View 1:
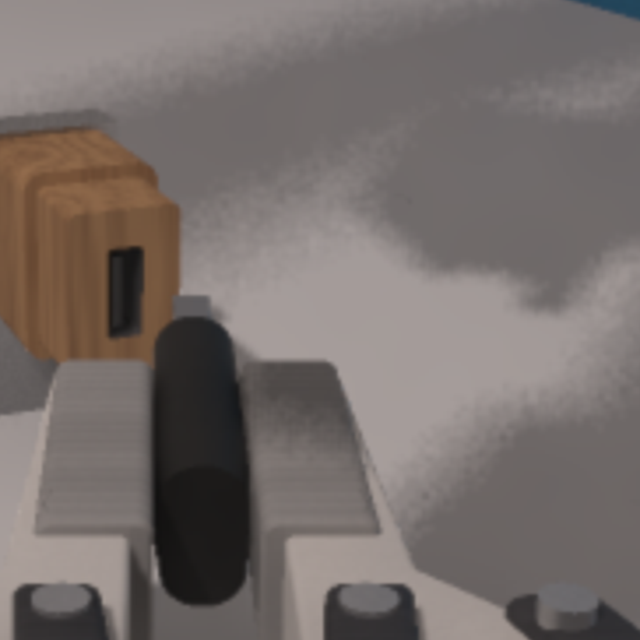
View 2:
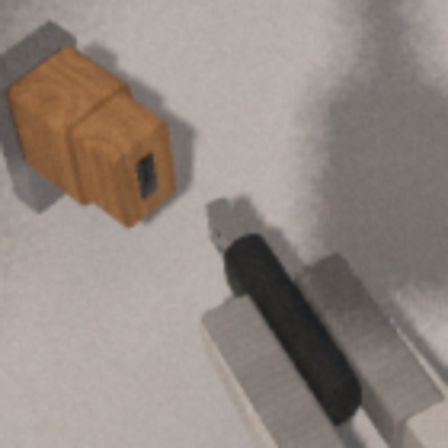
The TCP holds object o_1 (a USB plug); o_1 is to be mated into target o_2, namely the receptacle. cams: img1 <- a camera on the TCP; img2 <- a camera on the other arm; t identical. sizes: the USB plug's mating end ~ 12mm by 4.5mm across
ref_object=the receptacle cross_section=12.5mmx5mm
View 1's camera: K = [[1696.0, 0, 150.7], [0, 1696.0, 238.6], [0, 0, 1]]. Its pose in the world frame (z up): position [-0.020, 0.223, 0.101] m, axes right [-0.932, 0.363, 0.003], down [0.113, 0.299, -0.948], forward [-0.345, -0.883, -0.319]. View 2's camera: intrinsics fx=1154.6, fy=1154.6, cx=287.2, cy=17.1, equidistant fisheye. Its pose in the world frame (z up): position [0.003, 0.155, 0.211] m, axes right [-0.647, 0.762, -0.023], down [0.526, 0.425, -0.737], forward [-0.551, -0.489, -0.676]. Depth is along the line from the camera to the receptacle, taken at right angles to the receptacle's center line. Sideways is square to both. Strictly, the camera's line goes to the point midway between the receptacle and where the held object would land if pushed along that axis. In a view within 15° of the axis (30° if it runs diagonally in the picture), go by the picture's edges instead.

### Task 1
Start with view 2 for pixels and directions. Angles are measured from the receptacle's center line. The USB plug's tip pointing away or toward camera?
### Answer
away

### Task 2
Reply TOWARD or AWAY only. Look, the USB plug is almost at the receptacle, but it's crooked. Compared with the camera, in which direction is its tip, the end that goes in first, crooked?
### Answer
AWAY

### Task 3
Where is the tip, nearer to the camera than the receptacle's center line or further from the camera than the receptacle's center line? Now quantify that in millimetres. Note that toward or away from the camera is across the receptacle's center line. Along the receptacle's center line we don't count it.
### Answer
further, 0.5 mm

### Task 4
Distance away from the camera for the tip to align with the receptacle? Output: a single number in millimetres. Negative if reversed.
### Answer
-0.5

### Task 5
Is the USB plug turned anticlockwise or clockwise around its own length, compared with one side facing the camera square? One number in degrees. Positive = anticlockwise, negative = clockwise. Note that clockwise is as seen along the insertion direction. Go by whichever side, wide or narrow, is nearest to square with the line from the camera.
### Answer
-15

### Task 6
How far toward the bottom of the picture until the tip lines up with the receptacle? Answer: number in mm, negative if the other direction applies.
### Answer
1.3

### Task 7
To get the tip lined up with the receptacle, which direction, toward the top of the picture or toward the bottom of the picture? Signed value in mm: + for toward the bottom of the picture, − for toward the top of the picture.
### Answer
1.3

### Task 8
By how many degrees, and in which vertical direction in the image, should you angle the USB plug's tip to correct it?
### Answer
18° down

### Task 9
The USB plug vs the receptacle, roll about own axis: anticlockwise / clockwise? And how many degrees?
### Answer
0°
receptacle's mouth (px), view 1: x=125, y=292
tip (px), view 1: x=191, y=341
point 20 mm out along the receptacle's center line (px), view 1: x=183, y=347
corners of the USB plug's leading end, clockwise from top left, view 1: x=172, y=294, x=210, y=294, x=209, y=387, x=172, y=387
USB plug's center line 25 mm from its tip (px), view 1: x=196, y=426
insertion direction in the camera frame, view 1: [-0.36, -0.30, 0.88]
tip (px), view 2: x=217, y=217
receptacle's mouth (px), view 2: x=147, y=176
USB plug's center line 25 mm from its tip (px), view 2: x=274, y=306
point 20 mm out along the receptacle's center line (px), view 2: x=216, y=225
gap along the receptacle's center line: 18.9 mm
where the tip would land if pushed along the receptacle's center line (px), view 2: x=151, y=172
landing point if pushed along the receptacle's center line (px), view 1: x=135, y=290
